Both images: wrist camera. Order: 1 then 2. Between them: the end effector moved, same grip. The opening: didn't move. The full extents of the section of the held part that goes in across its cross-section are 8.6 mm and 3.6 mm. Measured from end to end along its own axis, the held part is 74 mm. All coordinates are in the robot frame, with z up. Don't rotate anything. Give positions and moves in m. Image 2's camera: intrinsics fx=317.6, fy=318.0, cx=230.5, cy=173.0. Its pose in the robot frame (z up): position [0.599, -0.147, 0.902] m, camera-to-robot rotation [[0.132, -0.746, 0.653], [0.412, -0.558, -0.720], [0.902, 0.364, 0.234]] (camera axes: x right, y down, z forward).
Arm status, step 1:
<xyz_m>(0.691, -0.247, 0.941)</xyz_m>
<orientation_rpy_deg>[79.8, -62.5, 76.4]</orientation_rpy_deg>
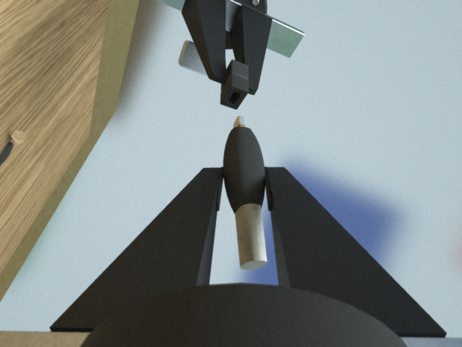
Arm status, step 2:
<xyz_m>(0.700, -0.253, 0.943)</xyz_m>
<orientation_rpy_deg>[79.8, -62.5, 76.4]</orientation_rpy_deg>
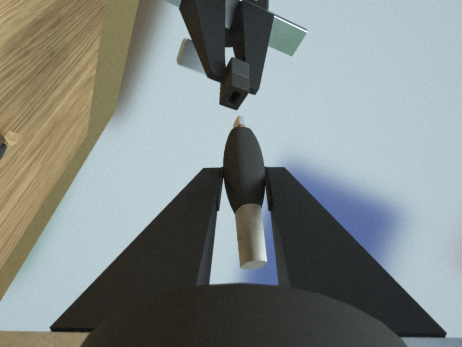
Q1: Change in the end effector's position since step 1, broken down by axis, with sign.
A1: (0.009, -0.006, 0.002)
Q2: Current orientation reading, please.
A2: [79.8, -62.5, 76.4]
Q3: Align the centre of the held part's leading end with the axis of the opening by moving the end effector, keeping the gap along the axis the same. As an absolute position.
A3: (0.700, -0.253, 0.940)
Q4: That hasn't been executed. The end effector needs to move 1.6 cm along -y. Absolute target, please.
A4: (0.700, -0.269, 0.943)
